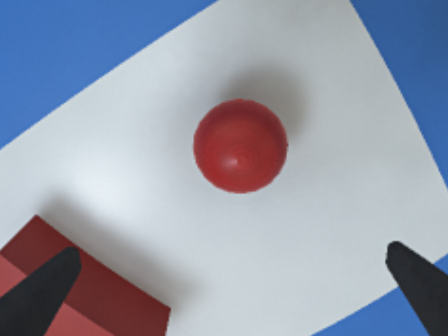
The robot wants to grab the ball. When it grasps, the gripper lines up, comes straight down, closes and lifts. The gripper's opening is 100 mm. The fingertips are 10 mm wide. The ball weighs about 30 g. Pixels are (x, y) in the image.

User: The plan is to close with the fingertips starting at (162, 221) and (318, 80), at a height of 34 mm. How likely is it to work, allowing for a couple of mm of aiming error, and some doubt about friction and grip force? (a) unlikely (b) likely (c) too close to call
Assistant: c
